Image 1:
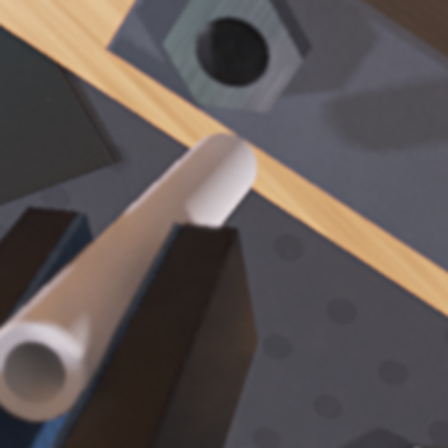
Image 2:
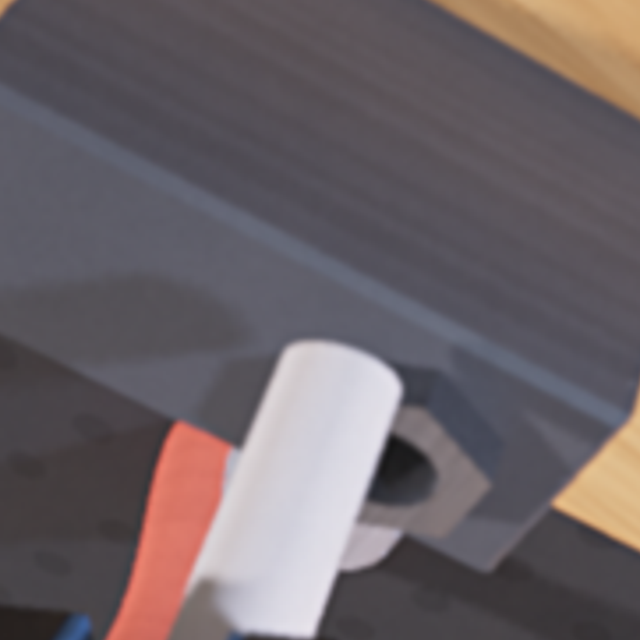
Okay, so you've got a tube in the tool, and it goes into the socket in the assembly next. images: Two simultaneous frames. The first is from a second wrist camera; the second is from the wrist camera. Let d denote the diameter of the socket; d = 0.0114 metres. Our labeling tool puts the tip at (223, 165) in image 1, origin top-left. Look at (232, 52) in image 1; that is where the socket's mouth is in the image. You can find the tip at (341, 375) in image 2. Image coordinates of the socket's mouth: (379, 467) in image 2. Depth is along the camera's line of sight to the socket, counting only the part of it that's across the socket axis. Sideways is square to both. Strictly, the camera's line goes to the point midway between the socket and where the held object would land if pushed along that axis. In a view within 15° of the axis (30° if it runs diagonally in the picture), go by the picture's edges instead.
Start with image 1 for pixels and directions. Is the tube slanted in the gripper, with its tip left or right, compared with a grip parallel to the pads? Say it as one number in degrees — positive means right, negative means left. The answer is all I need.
-4
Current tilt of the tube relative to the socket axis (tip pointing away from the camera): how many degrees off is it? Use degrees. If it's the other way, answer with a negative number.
11
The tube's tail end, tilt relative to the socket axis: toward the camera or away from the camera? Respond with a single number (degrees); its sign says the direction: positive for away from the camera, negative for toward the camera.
-11
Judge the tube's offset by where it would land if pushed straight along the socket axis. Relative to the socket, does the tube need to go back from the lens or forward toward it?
Forward toward the lens, 14 mm.
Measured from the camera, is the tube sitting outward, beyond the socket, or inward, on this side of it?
Outward
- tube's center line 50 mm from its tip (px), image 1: (49, 355)
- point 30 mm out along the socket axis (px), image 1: (141, 167)
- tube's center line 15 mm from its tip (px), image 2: (275, 544)
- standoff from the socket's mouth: 4 mm
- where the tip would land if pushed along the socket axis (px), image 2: (356, 343)
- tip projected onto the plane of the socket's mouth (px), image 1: (232, 152)
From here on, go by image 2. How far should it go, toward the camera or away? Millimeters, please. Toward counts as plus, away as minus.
-15 mm
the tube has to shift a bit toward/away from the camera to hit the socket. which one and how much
away, 15 mm
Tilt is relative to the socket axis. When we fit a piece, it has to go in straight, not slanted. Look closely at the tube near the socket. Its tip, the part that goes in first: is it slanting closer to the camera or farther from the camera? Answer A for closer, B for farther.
A
